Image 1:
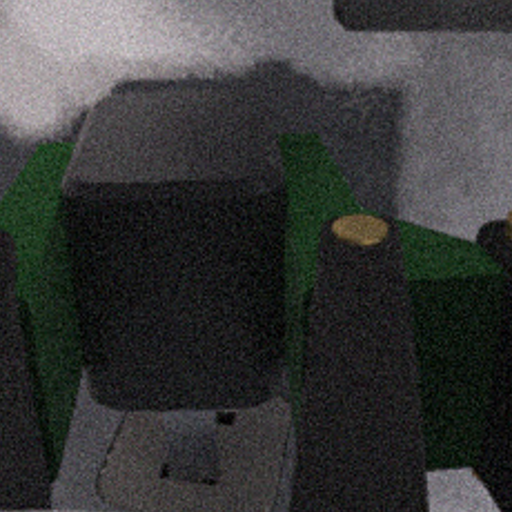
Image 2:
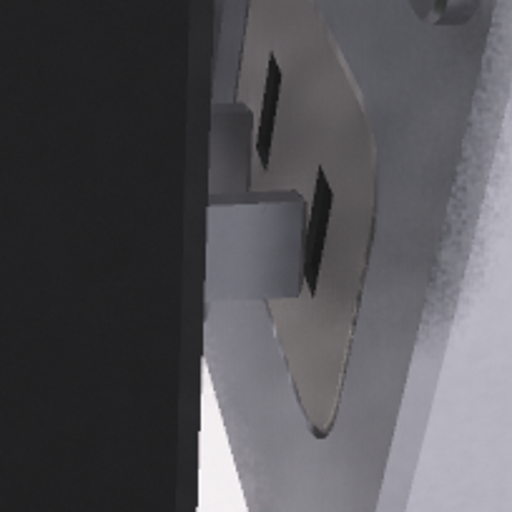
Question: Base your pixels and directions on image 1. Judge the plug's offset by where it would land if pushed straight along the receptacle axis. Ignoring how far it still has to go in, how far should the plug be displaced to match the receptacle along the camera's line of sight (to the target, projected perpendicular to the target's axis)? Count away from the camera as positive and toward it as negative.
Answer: +2.4 mm
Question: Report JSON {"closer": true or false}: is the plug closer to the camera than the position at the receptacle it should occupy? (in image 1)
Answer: {"closer": true}
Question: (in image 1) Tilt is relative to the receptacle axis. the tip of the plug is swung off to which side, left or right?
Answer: right
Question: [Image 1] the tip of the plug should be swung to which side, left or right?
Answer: left
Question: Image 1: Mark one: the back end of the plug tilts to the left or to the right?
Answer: left
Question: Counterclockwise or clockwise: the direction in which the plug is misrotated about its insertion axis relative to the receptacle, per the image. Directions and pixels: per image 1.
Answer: counterclockwise
